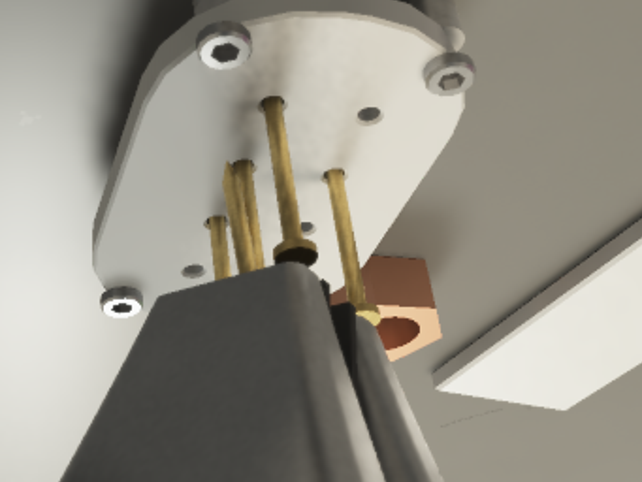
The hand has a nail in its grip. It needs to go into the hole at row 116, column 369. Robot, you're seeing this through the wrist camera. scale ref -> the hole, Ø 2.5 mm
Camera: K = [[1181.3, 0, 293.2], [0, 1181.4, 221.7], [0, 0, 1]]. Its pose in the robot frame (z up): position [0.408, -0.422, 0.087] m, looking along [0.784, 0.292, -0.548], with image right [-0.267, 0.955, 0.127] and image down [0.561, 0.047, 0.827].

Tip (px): [227, 161]
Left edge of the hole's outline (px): [358, 118]
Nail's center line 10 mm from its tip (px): [241, 236]
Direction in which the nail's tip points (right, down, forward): [-0.18, -0.80, 0.57]
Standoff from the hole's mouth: 1.3 mm
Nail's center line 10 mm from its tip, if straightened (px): [236, 238]
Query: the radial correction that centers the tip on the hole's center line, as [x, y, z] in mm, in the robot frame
[-7.7, 14.1, 0.0]
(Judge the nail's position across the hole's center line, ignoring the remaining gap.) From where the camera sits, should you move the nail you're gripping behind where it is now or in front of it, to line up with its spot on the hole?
In front
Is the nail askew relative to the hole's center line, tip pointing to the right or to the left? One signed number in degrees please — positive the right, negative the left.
-3
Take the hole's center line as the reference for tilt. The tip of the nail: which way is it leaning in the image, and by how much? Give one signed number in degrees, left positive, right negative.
3°
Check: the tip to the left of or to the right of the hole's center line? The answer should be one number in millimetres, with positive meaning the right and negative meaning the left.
-15.9
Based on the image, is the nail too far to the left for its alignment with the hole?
Yes
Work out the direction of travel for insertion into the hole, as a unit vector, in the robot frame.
[0.00, 0.00, -1.00]
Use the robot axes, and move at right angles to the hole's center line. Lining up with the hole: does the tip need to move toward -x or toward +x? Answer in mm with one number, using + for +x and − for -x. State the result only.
-7.7
